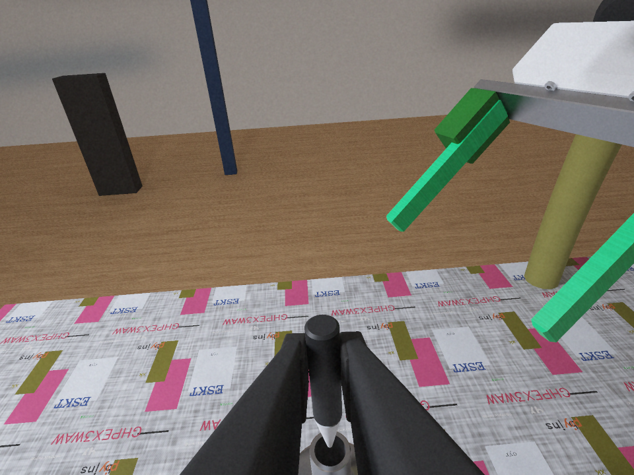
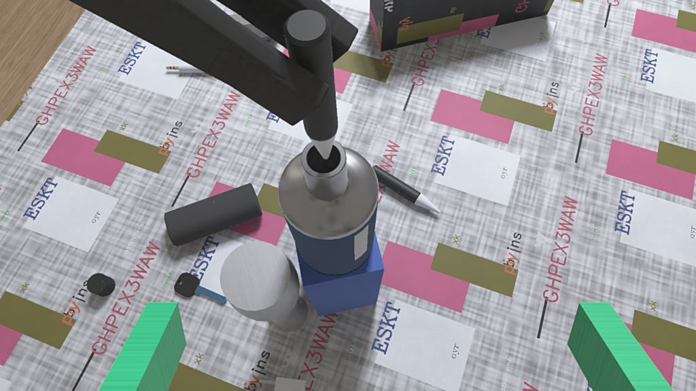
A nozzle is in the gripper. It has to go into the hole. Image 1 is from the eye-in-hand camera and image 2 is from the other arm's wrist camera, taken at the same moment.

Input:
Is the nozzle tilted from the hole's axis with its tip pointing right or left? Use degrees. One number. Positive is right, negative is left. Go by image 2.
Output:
0
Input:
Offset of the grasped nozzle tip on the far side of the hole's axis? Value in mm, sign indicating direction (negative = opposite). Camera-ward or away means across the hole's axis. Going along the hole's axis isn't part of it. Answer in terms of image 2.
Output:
-1
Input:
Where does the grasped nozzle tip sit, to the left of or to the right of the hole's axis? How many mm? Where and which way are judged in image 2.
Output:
right, 1 mm
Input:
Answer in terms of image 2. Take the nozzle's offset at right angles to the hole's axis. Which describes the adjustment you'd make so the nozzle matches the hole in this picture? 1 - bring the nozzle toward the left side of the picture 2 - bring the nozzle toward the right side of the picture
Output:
1
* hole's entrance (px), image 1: [330, 449]
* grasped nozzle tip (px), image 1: [329, 444]
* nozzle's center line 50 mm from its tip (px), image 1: [324, 368]
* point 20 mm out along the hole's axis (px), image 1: [328, 422]
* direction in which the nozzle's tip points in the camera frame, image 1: [0.05, 0.85, 0.53]
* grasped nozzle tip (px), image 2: [325, 156]
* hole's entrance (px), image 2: [323, 157]
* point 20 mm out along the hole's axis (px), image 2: [319, 132]
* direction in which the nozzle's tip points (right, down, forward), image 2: [0.02, 0.38, 0.93]
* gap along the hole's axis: 2 mm
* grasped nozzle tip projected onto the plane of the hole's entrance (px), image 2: [326, 158]
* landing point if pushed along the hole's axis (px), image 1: [329, 447]
